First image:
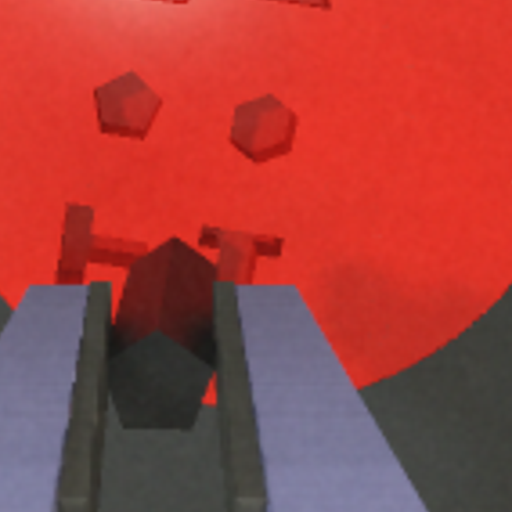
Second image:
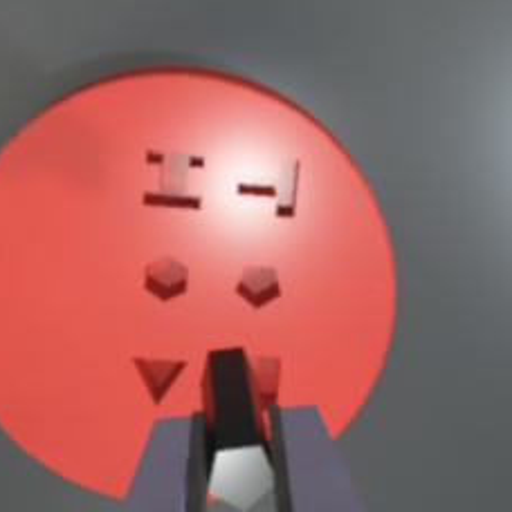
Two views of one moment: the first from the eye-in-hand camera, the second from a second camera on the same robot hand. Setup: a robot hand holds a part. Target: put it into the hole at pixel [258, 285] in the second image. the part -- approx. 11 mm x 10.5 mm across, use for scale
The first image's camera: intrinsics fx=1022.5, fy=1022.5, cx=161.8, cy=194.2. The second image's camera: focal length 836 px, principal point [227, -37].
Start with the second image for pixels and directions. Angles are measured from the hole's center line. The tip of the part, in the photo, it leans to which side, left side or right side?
left
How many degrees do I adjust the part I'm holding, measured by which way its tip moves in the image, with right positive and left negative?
5°
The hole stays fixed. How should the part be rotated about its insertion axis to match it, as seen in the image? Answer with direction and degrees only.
clockwise 10 degrees
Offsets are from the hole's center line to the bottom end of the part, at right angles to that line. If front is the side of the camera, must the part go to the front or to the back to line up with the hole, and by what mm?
To the back, 10.3 mm.
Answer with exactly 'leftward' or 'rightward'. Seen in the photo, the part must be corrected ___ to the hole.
rightward
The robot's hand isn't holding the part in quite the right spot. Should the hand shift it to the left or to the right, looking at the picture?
It should shift it to the right.
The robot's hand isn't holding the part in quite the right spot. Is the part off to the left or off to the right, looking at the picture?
It's off to the left.
